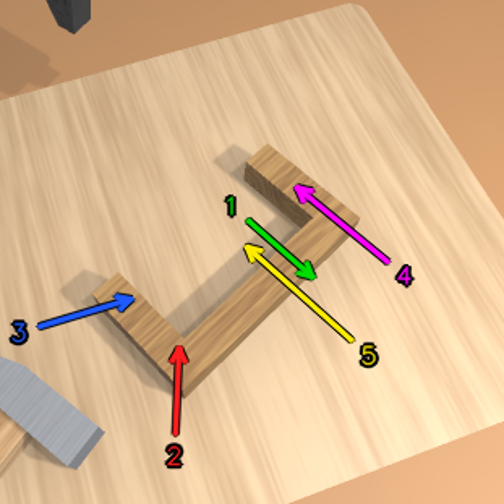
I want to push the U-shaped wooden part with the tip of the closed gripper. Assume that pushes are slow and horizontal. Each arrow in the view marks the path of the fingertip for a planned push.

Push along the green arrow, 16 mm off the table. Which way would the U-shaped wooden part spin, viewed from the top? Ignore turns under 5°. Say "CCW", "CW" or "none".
CW
